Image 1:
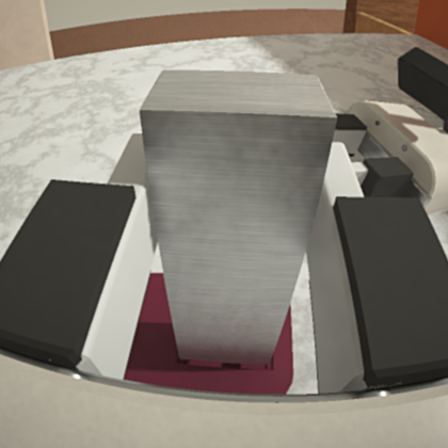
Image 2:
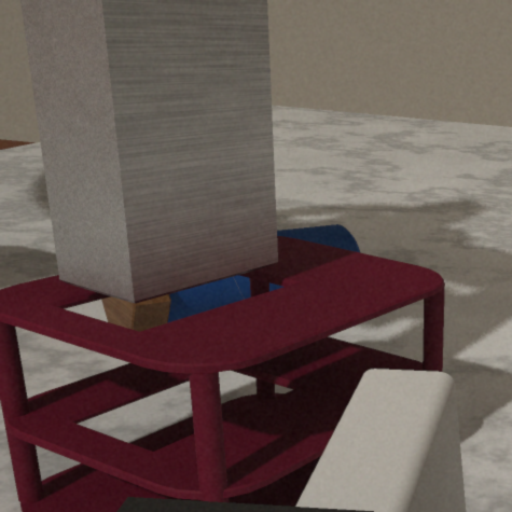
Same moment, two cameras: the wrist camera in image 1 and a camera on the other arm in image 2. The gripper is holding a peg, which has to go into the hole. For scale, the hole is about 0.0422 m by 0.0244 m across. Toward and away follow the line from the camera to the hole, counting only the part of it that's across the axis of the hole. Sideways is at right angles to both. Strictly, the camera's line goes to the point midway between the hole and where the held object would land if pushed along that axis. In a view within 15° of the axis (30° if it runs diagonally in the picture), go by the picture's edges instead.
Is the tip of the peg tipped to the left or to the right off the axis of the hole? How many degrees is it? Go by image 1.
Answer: 0°
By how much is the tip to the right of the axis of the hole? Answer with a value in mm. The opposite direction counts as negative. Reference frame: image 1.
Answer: -0.1
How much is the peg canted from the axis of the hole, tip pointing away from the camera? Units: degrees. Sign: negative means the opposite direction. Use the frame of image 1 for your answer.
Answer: -1
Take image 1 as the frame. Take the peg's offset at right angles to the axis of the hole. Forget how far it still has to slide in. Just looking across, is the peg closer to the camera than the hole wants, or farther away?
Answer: closer
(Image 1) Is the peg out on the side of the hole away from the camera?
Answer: No
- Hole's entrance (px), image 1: (226, 343)
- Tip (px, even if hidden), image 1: (225, 342)
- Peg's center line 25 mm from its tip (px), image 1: (227, 316)
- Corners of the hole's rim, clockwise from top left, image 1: (184, 317), (271, 322), (271, 368), (176, 362)
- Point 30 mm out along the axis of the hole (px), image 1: (228, 312)
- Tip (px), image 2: (175, 273)
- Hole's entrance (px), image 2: (181, 292)
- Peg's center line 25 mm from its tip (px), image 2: (165, 153)
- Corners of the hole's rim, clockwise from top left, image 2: (53, 303), (214, 262), (294, 282), (140, 329)
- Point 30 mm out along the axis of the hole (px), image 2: (168, 147)
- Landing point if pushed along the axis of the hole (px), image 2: (177, 290)
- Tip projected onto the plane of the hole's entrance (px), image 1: (225, 345)
